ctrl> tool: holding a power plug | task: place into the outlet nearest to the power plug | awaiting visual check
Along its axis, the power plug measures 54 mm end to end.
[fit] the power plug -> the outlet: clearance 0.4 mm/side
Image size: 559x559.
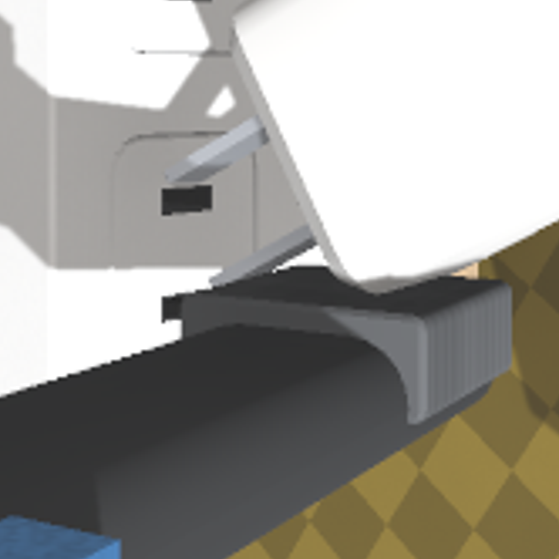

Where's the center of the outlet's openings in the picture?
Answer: (187, 252)
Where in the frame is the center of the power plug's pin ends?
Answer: (201, 230)
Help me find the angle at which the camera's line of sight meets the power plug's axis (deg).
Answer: 62°
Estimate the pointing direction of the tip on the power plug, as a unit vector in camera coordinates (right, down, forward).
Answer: [-0.81, 0.49, 0.32]
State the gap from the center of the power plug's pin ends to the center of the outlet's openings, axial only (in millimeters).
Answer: 11.5 mm
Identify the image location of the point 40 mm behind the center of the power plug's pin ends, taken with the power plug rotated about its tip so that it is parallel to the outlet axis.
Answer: (506, 268)
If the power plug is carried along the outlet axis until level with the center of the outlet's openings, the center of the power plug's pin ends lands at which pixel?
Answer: (134, 222)
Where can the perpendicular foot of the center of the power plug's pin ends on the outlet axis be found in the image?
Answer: (254, 261)
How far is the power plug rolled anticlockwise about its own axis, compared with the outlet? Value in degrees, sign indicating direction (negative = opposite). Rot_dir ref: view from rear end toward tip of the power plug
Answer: 0
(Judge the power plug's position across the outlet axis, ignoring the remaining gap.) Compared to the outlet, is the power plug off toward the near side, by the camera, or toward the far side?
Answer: Toward the near side, 8.7 mm.
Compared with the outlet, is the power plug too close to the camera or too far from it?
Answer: Too close
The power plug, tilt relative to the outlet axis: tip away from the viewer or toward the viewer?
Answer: toward
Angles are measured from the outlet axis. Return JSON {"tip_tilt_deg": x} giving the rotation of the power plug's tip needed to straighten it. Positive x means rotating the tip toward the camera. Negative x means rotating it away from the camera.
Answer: {"tip_tilt_deg": -13}
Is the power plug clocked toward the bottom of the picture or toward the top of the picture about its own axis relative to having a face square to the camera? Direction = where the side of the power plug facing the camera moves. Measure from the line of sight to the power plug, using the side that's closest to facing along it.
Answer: up
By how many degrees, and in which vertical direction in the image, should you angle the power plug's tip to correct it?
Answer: 32° up
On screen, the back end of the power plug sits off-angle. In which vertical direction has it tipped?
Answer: Up
